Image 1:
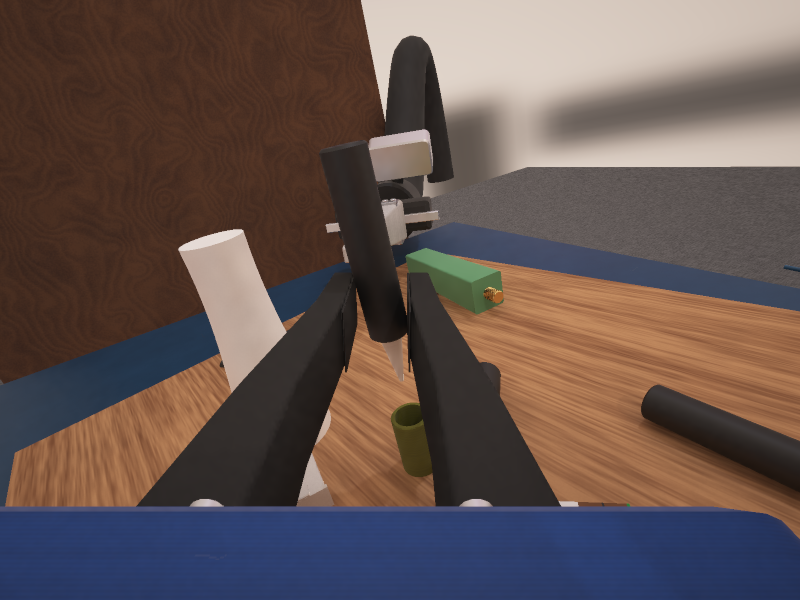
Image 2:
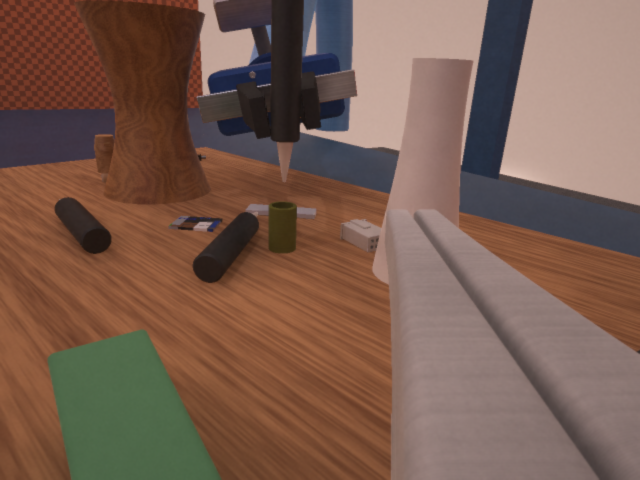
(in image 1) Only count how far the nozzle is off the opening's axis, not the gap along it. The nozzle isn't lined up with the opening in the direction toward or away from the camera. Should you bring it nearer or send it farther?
Nearer
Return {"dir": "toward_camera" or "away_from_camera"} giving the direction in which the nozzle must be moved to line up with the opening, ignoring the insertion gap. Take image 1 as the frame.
{"dir": "toward_camera"}
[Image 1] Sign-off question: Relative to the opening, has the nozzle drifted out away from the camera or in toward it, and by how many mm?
Out away from the camera, 5 mm
